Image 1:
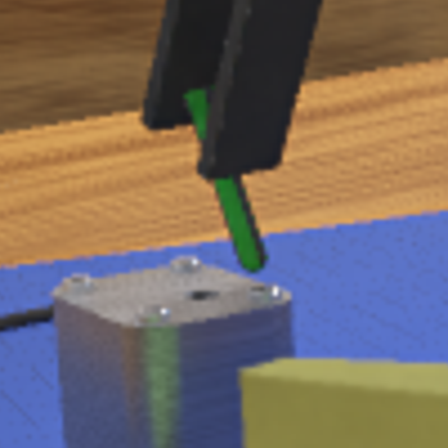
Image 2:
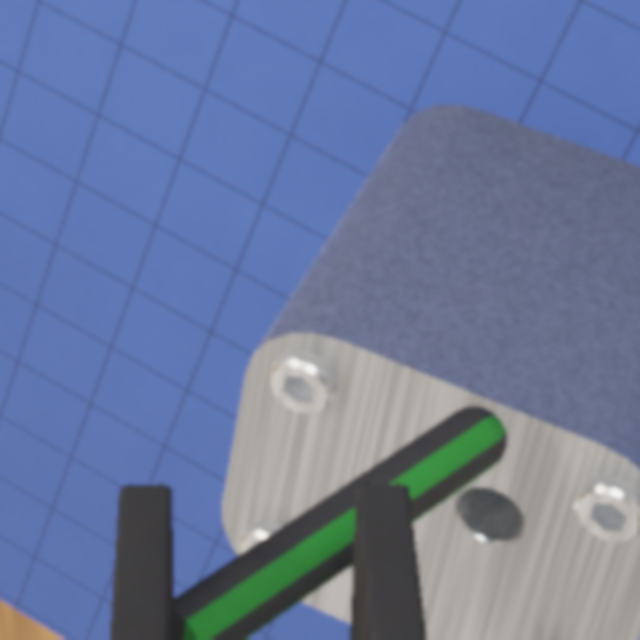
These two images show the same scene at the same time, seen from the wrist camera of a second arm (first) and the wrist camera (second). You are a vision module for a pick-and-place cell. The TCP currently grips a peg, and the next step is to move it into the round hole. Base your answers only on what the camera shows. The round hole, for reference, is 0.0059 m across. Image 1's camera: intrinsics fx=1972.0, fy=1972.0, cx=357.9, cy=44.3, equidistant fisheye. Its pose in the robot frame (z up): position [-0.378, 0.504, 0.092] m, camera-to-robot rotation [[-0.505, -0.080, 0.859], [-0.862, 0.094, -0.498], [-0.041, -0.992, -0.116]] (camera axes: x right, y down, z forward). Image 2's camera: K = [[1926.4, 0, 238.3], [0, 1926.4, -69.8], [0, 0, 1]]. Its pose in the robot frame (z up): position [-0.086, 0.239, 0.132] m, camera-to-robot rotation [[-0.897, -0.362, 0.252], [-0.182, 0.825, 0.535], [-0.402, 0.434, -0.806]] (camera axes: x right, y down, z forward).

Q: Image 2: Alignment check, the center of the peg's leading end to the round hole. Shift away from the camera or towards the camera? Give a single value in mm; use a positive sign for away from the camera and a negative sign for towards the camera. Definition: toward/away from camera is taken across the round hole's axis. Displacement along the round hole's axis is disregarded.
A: 11.8
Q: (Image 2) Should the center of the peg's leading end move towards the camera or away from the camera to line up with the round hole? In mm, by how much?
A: 11.8 mm away
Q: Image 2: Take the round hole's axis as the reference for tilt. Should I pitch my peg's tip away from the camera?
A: Yes.
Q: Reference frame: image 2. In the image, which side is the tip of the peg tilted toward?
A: Right
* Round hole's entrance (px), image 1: (201, 294)
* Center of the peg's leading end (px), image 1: (257, 271)
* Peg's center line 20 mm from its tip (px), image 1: (221, 164)
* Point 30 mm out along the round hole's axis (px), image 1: (192, 121)
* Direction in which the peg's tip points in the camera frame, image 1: [0.32, 0.92, -0.21]
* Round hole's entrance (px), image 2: (489, 516)
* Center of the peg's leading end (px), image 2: (496, 424)
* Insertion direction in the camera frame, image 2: [0.40, -0.43, 0.81]
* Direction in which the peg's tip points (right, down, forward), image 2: [0.75, -0.31, 0.58]
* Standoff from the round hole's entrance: 1.9 mm
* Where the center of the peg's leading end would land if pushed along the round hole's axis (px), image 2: (502, 410)
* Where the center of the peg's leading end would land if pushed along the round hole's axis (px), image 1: (258, 282)
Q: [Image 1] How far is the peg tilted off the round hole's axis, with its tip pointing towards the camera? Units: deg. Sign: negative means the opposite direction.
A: 20.5
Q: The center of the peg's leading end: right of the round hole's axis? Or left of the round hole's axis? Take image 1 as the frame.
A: Right
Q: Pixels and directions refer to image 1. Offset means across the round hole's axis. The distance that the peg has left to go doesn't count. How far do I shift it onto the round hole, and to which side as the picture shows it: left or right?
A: 9.8 mm to the left
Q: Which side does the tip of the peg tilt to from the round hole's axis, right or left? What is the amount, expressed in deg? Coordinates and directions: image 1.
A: 15.1 deg right
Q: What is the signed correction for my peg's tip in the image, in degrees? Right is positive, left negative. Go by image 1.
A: -15.1°
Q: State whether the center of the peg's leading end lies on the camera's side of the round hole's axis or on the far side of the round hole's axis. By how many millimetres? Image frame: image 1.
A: 7.1 mm to the far side
